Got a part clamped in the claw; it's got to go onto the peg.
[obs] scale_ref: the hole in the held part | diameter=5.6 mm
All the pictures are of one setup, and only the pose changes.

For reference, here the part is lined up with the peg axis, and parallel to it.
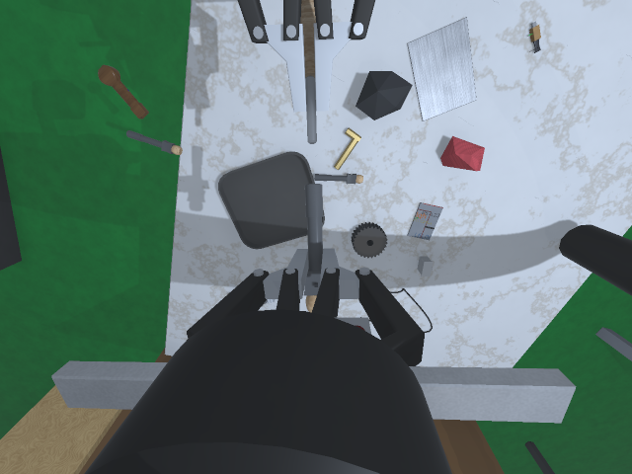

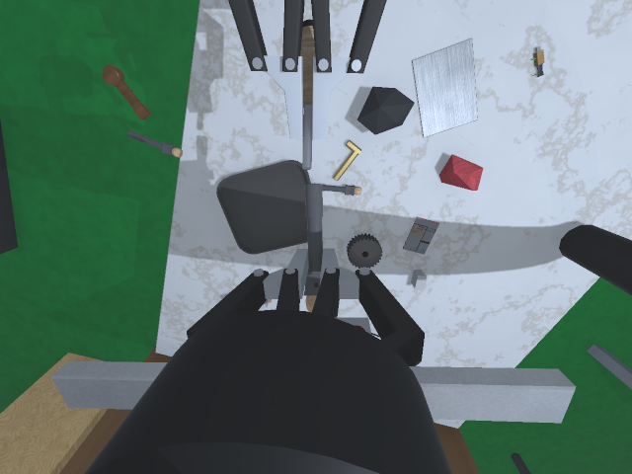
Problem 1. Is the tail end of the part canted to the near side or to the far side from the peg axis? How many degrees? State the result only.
0°
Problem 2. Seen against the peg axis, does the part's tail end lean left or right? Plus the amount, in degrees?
3° right
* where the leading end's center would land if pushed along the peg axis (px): [313, 169]

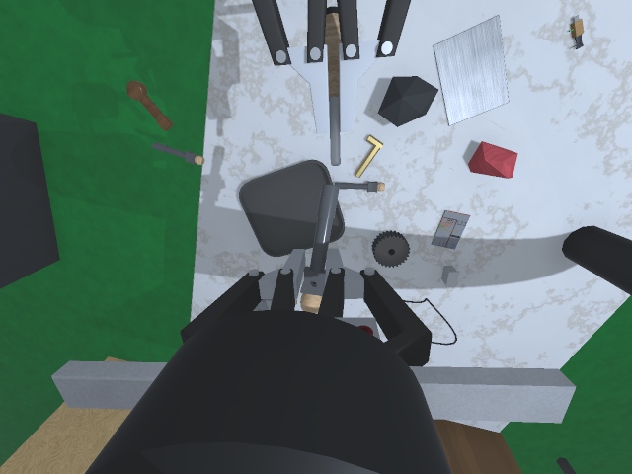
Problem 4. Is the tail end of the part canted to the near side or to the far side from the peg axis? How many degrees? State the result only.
1° to the far side
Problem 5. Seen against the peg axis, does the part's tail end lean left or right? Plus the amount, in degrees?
11° left
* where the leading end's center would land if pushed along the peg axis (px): [330, 167]

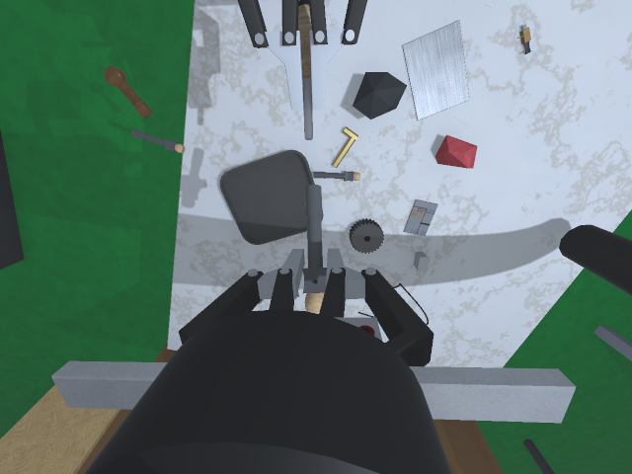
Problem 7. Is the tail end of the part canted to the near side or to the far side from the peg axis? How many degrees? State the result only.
14° to the near side
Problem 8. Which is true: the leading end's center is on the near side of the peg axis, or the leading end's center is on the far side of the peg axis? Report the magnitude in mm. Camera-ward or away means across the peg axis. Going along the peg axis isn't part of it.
2.8 mm to the near side
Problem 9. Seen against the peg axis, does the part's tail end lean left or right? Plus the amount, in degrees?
0°
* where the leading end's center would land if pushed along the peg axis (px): [311, 137]

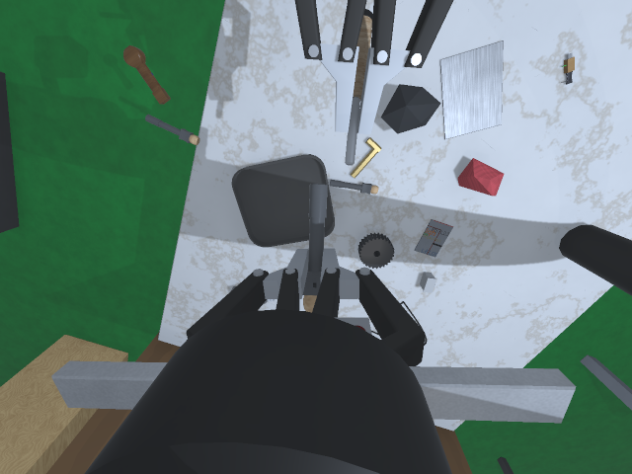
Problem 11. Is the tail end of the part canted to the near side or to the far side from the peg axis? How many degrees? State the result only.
1° to the far side
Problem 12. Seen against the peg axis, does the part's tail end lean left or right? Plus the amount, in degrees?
2° right
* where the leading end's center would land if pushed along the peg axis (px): [320, 162]

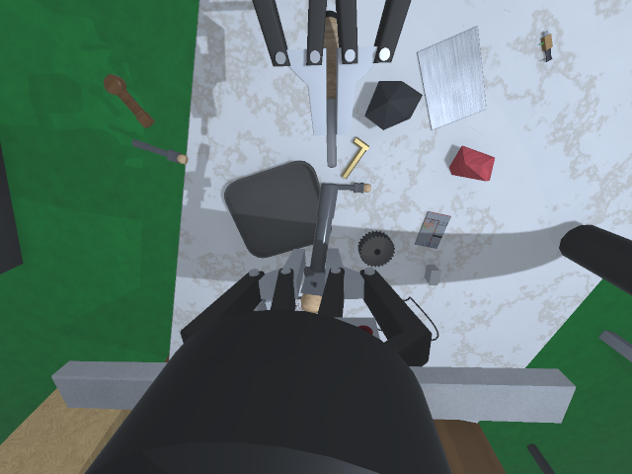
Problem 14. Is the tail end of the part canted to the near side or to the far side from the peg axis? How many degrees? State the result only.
1° to the far side
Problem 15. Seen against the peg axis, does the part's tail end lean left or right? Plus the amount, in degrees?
10° left
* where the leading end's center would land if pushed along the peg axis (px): [329, 168]

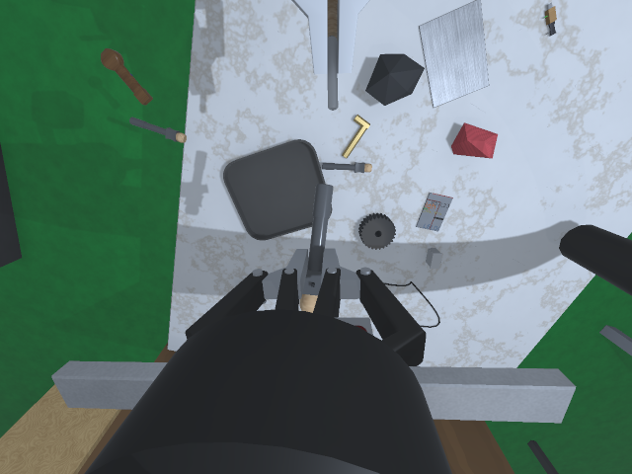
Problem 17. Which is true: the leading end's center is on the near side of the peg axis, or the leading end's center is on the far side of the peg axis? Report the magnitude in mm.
7.3 mm to the far side
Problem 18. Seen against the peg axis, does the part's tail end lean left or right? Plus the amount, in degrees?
8° left
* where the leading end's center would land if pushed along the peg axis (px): [322, 115]

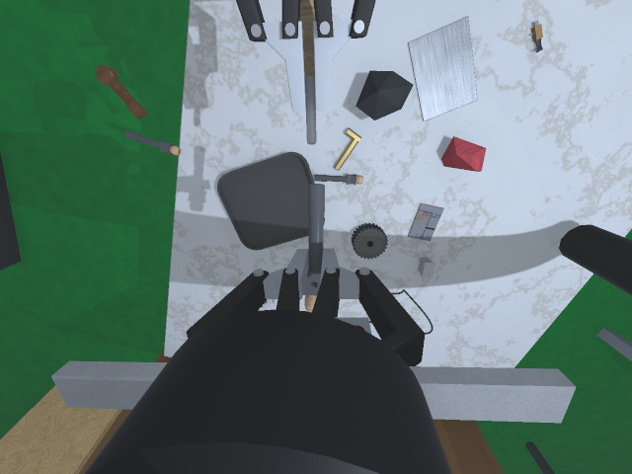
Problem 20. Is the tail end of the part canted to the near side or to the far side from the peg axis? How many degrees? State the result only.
0°
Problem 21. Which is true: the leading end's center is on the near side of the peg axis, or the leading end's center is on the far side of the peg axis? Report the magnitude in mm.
3.1 mm to the far side
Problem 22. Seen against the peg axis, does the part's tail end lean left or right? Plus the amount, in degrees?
2° left
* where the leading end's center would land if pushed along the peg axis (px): [314, 145]
